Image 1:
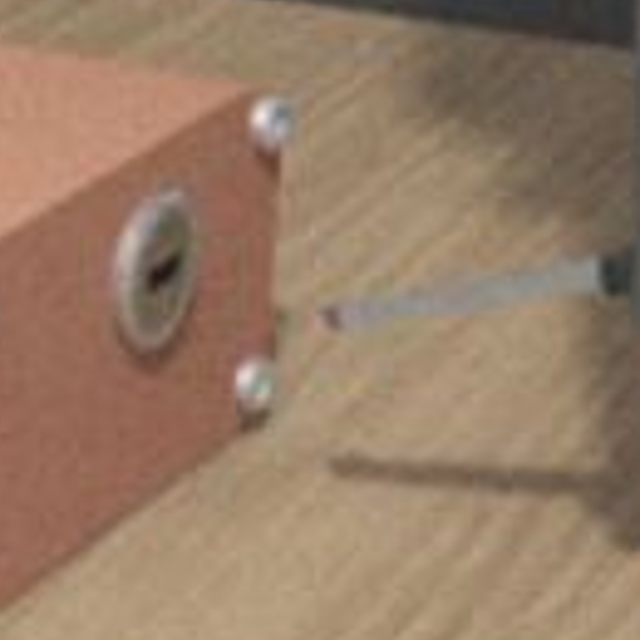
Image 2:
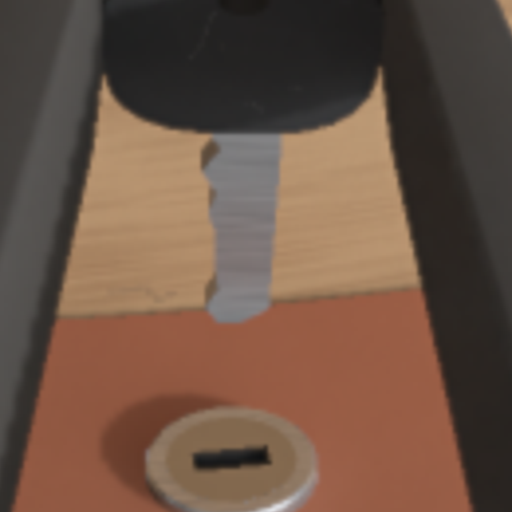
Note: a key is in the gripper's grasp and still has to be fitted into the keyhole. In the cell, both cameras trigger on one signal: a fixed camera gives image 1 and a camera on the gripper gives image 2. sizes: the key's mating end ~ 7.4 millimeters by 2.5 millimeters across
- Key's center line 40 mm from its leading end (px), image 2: (240, 65)
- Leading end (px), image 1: (330, 317)
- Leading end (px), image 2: (229, 312)
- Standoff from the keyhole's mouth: 20 mm

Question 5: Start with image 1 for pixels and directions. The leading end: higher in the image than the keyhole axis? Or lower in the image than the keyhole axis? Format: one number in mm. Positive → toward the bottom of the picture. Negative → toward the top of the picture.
1
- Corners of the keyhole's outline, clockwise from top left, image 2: (191, 452), (267, 446), (271, 465), (194, 472)
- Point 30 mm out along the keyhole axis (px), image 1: (423, 328)
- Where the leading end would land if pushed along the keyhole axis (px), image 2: (232, 453)
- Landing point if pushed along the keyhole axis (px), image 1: (162, 281)

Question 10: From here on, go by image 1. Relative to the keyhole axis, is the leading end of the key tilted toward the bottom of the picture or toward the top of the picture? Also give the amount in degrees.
Down, 20°

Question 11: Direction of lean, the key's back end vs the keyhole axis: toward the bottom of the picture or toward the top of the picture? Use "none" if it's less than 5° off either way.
Up
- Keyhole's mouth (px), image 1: (163, 273)

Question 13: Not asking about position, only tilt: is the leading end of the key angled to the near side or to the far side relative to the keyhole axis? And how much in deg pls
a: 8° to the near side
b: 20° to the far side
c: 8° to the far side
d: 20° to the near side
c

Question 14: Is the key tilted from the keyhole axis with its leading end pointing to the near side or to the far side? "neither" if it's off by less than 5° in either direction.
Far side
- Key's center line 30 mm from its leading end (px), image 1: (594, 272)
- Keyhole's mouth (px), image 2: (231, 459)

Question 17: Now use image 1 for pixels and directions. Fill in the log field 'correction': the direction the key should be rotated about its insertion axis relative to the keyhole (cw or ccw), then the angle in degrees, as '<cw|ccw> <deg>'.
ccw 7

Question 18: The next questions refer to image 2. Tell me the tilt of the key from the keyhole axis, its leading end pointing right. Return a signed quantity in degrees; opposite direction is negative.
-2

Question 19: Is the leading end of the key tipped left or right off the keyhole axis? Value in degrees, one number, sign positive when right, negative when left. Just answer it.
-2
